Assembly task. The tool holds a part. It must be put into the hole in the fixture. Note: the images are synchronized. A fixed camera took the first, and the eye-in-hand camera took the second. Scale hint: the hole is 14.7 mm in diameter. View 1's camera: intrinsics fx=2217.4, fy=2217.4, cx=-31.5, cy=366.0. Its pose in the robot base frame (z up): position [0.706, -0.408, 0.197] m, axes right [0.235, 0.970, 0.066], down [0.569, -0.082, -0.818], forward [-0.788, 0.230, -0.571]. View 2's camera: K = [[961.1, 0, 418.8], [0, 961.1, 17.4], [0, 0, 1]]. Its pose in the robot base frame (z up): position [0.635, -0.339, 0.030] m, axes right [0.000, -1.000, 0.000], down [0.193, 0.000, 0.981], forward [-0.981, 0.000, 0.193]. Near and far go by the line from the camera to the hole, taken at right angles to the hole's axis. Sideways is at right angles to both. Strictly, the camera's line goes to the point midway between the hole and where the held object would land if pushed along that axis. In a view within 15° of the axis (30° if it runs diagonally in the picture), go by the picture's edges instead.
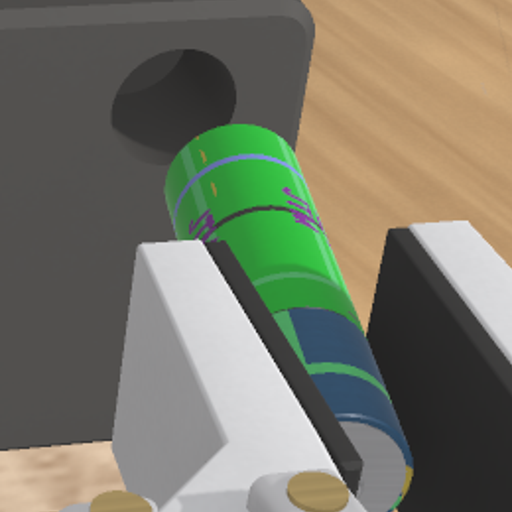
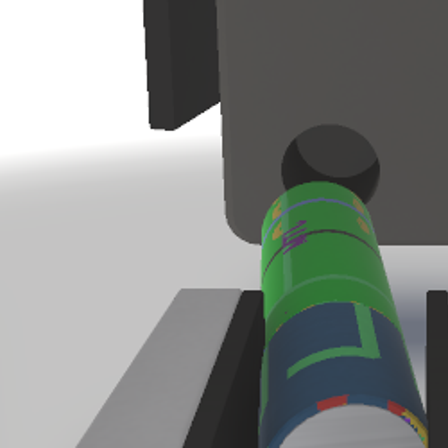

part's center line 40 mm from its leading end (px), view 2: [340, 408]
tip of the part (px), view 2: [317, 233]
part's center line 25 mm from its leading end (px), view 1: [277, 317]
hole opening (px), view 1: [174, 107]
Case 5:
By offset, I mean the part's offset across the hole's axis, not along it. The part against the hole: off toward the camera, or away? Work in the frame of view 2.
away
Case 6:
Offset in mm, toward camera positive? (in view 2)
-1.4 mm
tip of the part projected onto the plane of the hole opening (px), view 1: [176, 96]
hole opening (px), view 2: [330, 171]
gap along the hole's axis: 18.9 mm
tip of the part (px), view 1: [231, 181]
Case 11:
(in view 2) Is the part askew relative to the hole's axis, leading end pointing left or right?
left
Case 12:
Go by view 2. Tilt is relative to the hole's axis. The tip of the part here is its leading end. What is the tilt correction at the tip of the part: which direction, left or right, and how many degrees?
Right, 8°
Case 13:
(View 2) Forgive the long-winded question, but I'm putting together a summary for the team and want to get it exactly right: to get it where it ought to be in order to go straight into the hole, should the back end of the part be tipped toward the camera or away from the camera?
Away
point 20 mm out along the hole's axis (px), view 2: [316, 226]
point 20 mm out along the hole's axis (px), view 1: [232, 198]
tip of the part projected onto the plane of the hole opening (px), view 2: [330, 180]
